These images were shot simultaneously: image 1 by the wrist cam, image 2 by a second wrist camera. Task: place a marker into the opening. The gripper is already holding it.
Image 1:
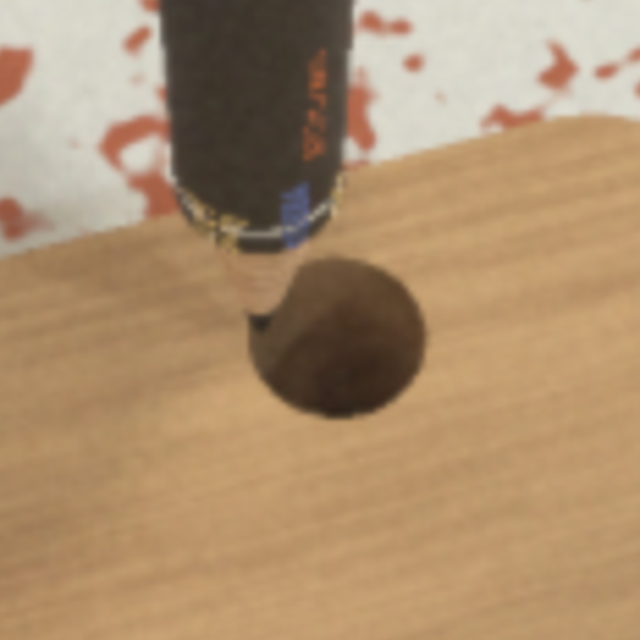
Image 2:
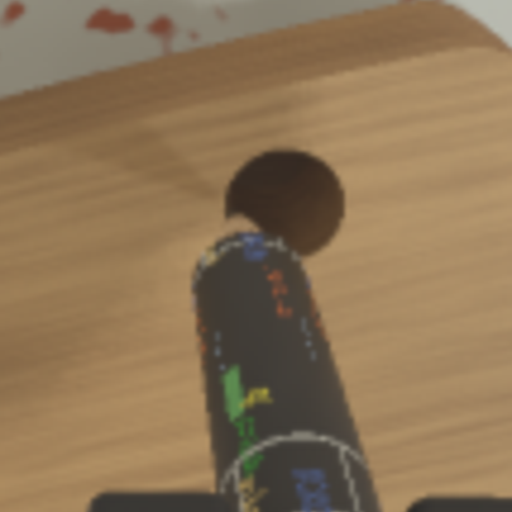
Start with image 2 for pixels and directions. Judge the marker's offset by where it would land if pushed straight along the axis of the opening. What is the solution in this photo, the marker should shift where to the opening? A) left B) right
B
